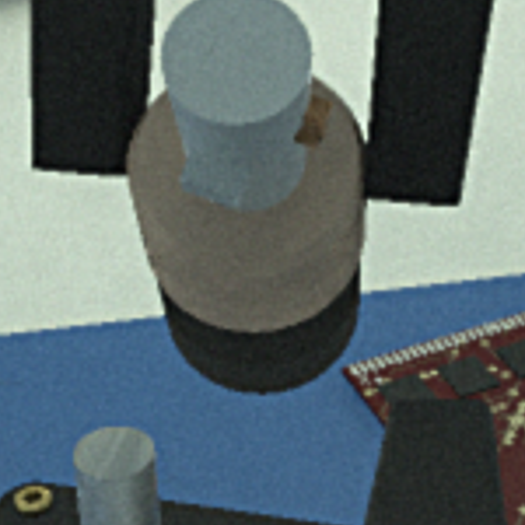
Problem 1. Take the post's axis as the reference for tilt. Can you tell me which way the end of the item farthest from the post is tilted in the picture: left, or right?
Left
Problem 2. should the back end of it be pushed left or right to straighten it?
right
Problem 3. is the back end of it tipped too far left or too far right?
left
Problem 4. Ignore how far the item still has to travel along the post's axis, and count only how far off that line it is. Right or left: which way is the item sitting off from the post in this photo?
right
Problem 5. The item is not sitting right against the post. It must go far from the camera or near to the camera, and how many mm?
Near to the camera, by 4.3 mm.
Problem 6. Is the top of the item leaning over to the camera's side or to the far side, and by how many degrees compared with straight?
To the camera's side, 34.7 degrees.
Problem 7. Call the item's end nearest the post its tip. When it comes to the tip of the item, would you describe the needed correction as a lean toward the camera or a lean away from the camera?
Toward
